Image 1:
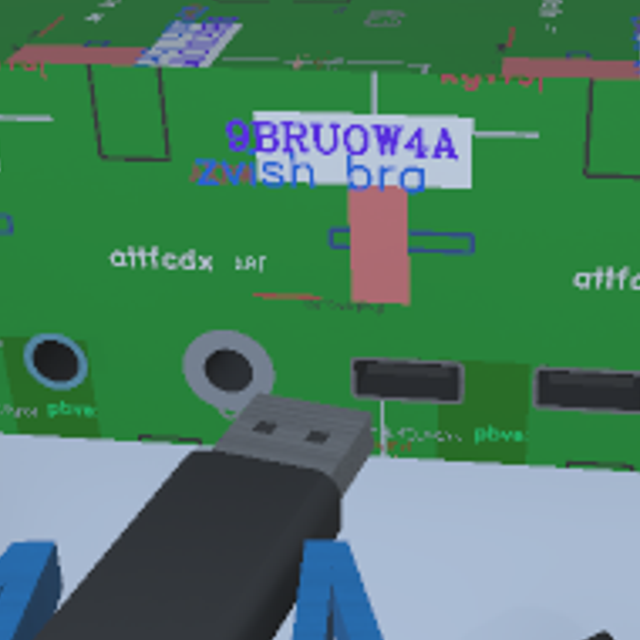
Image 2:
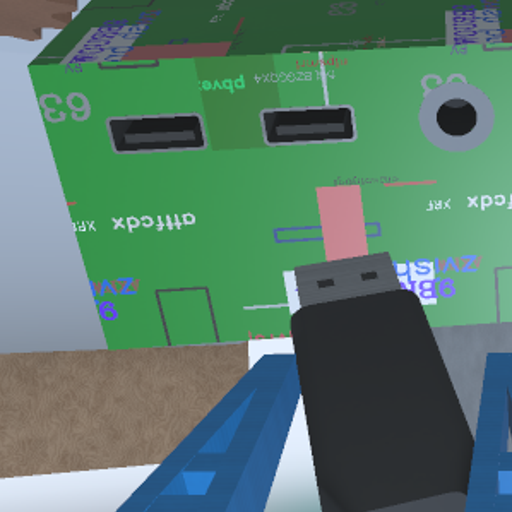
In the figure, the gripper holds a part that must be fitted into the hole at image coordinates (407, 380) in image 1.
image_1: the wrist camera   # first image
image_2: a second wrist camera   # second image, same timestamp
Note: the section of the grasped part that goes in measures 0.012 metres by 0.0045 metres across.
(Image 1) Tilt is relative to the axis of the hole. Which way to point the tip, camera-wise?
Away from the camera.

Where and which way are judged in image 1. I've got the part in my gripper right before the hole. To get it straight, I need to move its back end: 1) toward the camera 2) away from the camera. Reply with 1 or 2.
1

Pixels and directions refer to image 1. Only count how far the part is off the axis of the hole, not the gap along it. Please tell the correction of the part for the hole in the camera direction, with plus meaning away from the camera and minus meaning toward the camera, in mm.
+8 mm

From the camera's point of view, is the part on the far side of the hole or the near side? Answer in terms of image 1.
The near side

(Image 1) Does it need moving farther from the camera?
Yes.

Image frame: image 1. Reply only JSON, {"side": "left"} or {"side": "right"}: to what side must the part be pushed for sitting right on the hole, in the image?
{"side": "right"}

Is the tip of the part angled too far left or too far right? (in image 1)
Too far right

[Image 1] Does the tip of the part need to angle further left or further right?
Further left

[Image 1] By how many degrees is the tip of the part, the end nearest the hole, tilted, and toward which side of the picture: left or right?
11° to the right
